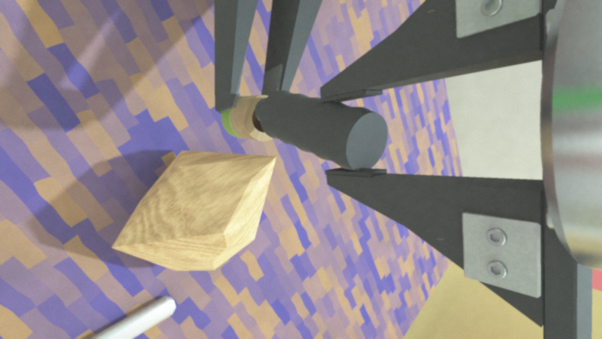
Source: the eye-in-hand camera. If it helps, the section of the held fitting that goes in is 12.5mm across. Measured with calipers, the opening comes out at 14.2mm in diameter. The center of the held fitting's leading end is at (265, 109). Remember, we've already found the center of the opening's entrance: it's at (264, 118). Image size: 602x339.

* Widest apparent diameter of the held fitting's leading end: 24 px
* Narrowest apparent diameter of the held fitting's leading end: 20 px
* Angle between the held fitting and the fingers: 16 degrees
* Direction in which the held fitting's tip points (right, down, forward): [-0.61, -0.30, 0.74]
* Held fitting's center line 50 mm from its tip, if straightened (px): (333, 111)
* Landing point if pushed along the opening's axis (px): (264, 109)
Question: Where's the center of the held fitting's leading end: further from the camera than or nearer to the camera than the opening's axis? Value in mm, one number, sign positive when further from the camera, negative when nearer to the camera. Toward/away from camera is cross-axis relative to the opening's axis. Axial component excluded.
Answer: 0
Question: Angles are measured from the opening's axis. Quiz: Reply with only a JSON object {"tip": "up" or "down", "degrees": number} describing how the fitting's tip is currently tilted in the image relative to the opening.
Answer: {"tip": "up", "degrees": 9}
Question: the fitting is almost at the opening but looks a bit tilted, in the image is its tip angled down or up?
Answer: its tip is angled up.
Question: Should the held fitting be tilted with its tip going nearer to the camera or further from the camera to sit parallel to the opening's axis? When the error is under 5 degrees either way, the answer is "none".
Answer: none
